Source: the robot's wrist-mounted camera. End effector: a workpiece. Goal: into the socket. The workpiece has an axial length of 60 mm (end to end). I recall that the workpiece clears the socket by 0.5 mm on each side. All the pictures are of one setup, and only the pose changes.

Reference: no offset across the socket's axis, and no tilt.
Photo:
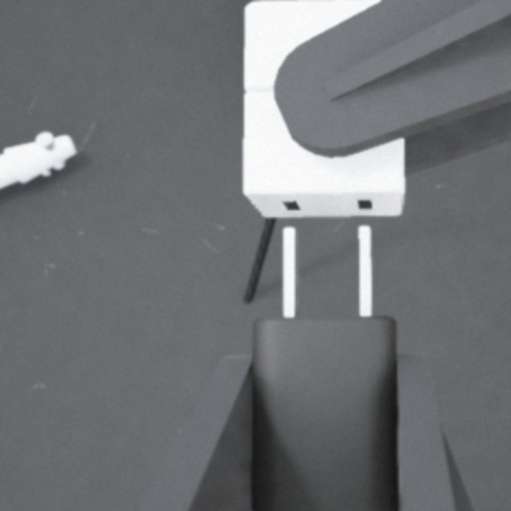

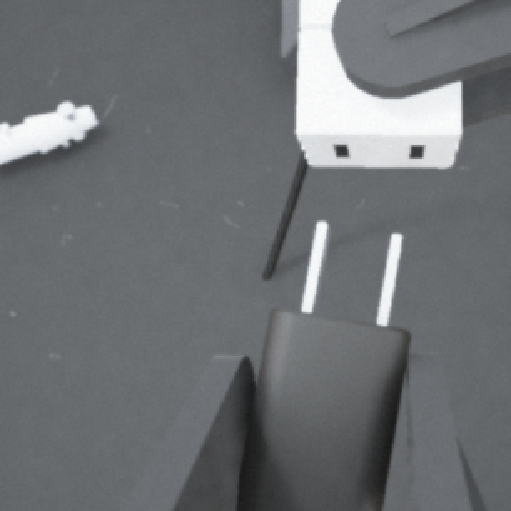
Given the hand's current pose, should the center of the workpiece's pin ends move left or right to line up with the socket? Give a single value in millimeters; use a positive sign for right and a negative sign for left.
2.9

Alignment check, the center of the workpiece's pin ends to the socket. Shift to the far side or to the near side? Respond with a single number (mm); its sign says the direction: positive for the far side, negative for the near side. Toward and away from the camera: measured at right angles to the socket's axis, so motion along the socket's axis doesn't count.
-4.1

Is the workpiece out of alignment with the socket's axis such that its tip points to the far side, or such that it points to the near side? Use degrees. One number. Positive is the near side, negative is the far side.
1

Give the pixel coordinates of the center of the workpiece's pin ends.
(360, 231)

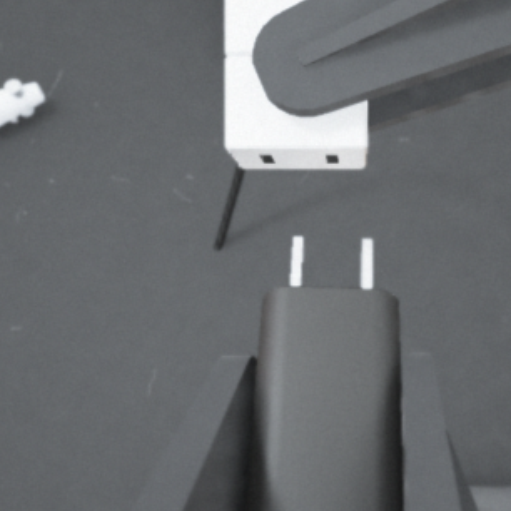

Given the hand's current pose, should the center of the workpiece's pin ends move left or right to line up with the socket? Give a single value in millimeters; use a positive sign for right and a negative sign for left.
-6.1

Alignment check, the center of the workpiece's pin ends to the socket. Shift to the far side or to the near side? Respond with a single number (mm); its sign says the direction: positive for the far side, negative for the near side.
5.5

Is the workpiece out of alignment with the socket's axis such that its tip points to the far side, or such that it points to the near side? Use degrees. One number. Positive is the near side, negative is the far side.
-27

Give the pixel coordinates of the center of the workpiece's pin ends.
(332, 245)

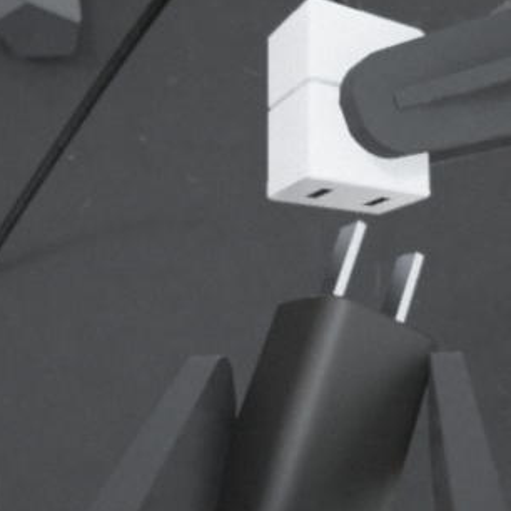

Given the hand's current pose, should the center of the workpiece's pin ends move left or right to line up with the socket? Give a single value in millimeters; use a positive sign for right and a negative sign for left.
-6.2

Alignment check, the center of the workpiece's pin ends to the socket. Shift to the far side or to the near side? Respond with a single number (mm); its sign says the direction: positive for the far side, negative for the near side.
6.3

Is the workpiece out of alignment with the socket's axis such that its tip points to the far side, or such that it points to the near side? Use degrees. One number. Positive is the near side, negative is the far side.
-10

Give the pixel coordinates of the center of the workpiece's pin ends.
(382, 240)

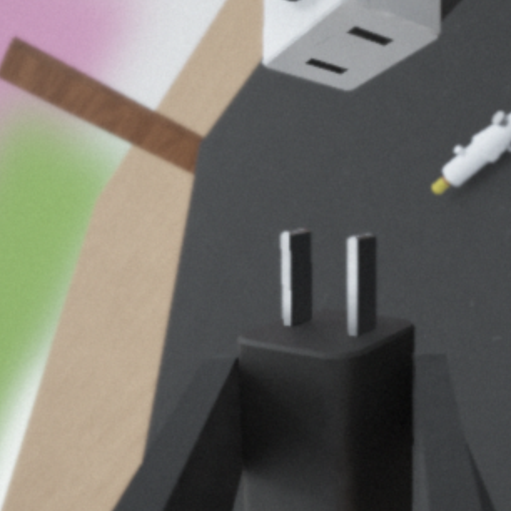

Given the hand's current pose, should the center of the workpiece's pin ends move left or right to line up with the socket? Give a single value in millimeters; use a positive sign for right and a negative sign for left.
2.7

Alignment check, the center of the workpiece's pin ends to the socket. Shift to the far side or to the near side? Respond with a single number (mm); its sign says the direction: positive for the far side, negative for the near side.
-4.4

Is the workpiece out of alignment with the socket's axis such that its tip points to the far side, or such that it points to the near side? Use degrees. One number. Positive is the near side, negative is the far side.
18

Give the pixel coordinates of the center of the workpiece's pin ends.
(328, 232)

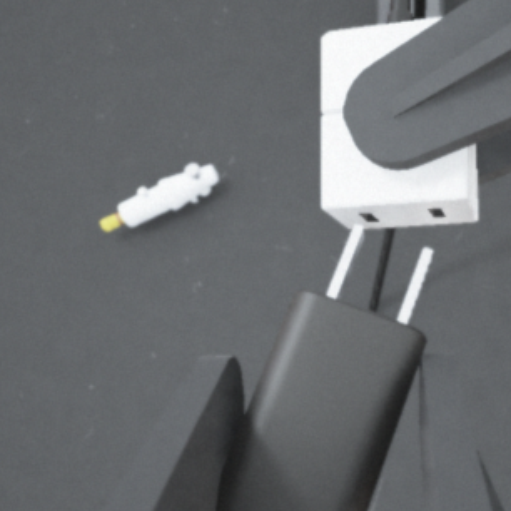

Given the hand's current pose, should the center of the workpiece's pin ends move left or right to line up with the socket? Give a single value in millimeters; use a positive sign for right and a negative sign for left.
1.7

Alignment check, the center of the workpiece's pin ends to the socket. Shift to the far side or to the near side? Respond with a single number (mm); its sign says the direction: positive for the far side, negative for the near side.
3.2

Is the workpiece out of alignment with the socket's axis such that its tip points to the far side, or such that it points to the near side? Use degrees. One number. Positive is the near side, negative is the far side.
-8

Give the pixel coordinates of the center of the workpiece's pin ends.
(393, 241)

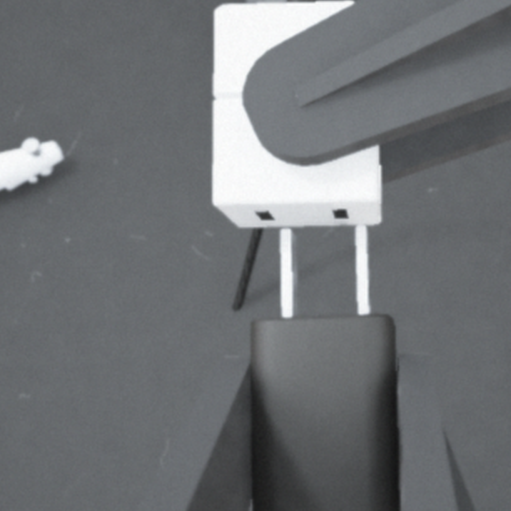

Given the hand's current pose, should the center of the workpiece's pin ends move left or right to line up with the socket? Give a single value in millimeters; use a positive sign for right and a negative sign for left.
-3.8

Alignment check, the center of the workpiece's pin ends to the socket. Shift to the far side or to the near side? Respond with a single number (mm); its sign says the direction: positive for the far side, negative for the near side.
-3.8

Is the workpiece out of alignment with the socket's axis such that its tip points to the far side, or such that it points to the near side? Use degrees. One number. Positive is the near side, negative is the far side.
-1

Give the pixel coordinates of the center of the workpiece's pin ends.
(325, 229)

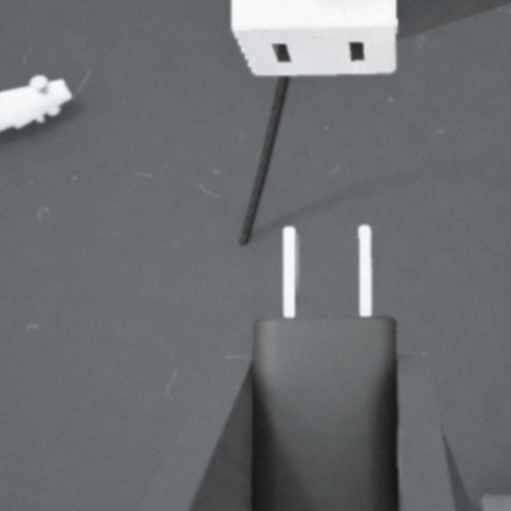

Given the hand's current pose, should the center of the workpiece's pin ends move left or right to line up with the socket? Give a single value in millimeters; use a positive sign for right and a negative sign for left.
-1.4

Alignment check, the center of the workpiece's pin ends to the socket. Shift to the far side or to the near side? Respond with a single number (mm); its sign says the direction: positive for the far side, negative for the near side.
-5.7

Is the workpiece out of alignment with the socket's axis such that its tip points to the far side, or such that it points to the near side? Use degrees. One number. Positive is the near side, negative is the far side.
0

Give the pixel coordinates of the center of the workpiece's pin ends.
(328, 229)
